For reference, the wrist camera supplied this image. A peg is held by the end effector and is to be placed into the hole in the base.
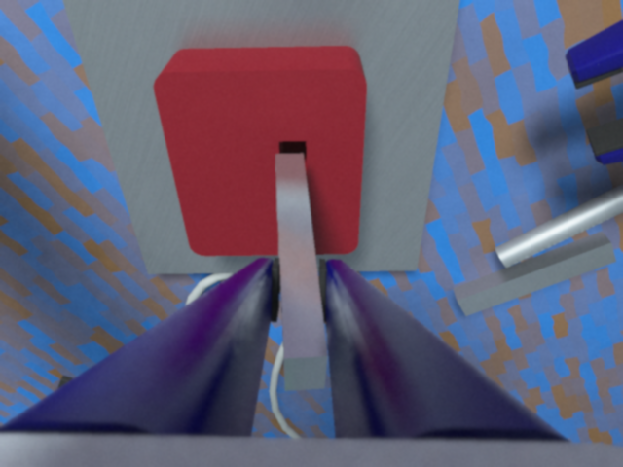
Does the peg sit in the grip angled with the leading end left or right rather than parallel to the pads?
left
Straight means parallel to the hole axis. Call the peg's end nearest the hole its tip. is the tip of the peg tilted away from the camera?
no
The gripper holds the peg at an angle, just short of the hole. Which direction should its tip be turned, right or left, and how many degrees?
Right, 5 degrees
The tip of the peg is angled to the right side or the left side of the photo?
It is angled to the left side.
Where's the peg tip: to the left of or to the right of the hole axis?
left
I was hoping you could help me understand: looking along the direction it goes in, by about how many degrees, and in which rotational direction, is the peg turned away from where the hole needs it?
2° clockwise
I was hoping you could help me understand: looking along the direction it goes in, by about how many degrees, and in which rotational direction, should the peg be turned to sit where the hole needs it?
2° counterclockwise
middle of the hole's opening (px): [293, 159]
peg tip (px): [289, 170]
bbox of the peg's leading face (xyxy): [275, 153, 303, 187]
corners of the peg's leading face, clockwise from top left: [275, 154], [303, 153], [302, 186], [276, 187]
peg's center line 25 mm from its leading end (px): [292, 207]
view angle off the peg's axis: 36°
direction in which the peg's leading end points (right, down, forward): [-0.08, -0.69, 0.72]
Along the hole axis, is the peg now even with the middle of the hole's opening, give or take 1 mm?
no
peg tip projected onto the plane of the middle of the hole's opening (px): [290, 158]
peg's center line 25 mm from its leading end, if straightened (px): [287, 202]
